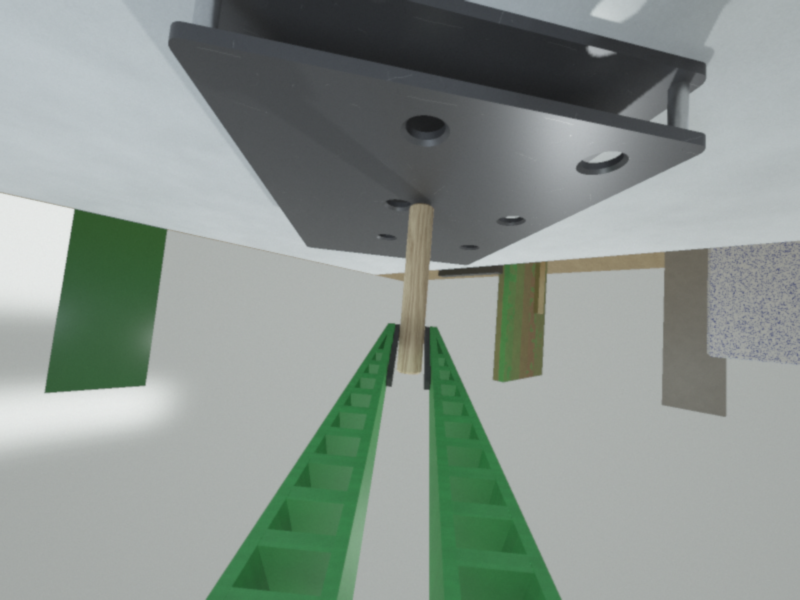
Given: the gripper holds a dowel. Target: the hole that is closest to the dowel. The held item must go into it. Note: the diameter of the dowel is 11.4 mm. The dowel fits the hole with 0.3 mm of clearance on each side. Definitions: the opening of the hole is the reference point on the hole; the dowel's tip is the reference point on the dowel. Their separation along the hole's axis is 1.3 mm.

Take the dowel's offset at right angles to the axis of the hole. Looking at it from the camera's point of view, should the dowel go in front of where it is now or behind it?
behind
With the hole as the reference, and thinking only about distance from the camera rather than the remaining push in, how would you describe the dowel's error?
Closer to the camera than the target
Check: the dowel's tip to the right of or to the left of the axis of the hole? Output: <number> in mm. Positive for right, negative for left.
11
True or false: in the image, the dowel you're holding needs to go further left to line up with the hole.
True
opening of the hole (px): (398, 205)
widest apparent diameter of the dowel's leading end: 20 px
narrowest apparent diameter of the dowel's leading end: 8 px
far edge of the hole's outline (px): (398, 209)
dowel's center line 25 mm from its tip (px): (417, 259)
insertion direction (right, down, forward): [0.08, -0.99, 0.07]
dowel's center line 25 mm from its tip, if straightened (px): (417, 259)
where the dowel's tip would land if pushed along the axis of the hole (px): (422, 204)
